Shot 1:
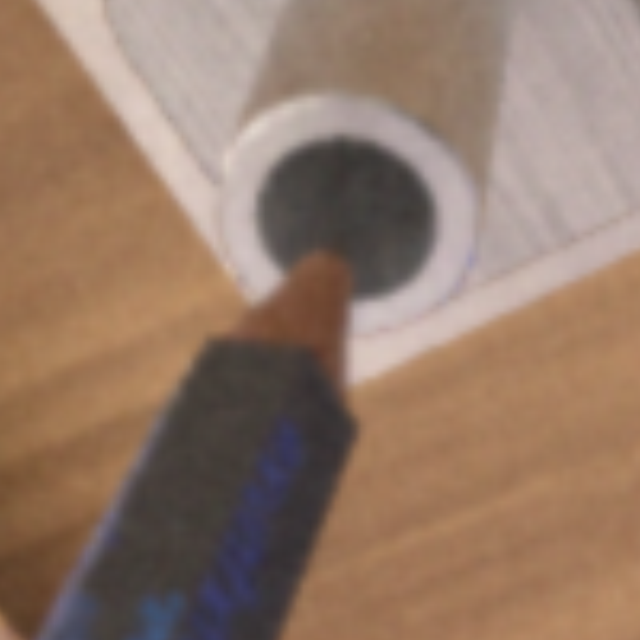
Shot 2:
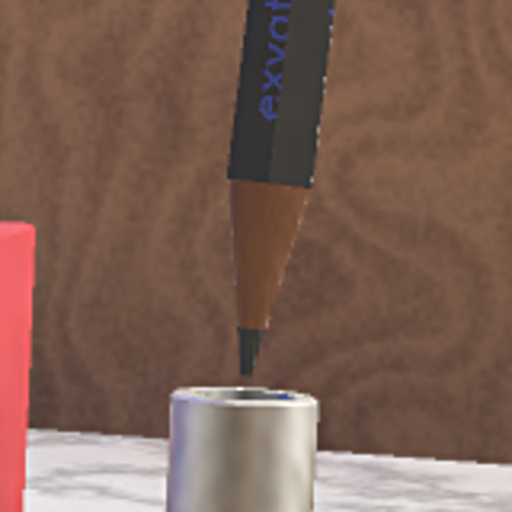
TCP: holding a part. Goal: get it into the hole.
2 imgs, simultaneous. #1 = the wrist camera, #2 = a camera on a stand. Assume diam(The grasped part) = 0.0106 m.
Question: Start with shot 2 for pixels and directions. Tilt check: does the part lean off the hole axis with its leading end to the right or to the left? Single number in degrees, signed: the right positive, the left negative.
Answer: -4
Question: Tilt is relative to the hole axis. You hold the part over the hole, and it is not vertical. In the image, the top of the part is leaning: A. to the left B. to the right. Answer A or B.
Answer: B
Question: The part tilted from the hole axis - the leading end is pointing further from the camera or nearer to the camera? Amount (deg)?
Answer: 3° nearer
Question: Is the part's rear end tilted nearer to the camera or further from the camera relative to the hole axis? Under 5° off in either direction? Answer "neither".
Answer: neither
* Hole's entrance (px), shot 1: (346, 220)
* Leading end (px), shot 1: (343, 237)
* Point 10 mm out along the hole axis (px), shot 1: (326, 299)
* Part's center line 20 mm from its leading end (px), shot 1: (265, 408)
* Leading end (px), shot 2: (245, 376)
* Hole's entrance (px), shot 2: (244, 394)
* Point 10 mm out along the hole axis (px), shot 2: (249, 303)
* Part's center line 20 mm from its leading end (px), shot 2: (268, 192)
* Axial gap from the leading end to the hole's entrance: 2 mm
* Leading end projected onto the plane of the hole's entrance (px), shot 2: (244, 394)
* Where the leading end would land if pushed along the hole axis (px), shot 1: (346, 221)
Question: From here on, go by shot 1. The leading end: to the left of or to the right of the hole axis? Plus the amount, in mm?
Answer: 0 mm
